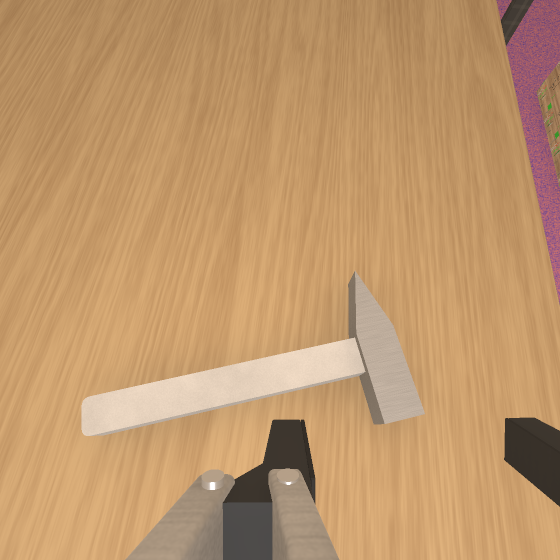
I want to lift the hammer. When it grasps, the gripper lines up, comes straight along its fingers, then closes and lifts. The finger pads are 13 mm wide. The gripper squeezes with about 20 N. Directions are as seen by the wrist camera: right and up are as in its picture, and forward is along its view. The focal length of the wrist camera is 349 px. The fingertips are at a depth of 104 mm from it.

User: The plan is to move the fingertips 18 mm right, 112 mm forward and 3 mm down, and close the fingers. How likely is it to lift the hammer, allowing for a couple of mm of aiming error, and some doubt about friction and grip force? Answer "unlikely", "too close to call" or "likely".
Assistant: unlikely

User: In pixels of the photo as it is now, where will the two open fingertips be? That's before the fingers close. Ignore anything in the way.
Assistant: (321, 362) and (417, 361)

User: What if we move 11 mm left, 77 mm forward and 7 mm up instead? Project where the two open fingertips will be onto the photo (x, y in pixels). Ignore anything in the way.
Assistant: (272, 358) and (387, 358)

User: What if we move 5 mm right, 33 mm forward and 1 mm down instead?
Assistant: (312, 404) and (463, 403)

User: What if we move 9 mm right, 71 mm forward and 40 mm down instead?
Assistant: (312, 454) and (431, 453)

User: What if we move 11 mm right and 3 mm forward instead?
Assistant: (339, 435) and (533, 433)
